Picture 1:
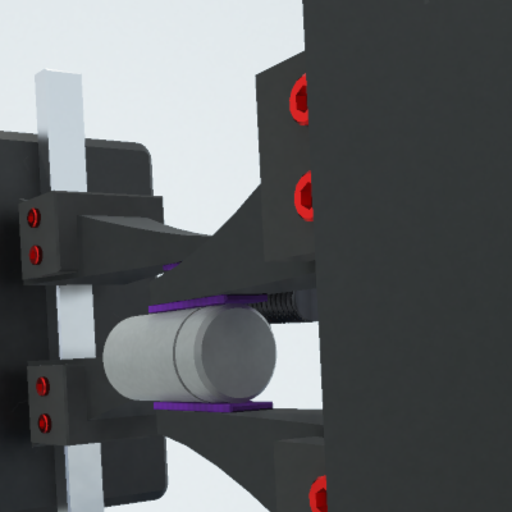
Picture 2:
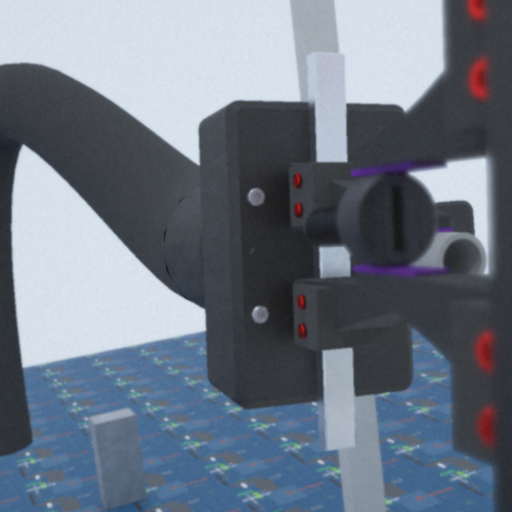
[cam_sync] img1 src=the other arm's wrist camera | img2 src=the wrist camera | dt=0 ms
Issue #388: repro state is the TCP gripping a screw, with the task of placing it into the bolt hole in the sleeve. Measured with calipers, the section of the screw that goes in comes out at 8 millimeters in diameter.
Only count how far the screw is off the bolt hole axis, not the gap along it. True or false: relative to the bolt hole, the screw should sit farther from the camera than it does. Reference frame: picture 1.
False
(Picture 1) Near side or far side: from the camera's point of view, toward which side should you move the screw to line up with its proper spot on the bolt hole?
Near side
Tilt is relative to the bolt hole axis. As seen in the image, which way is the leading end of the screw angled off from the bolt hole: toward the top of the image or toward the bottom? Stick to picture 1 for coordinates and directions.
bottom
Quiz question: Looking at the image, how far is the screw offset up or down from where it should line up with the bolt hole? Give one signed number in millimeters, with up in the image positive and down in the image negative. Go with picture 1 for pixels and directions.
+7 mm
